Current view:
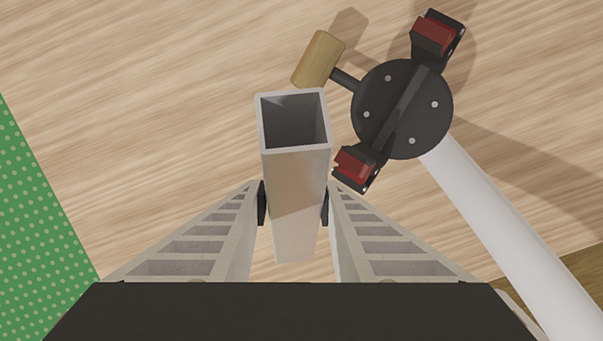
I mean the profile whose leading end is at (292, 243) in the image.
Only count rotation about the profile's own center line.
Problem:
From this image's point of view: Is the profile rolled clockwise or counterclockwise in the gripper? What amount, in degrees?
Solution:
counterclockwise, 7 deg

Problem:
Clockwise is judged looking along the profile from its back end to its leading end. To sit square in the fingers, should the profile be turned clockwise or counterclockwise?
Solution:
clockwise
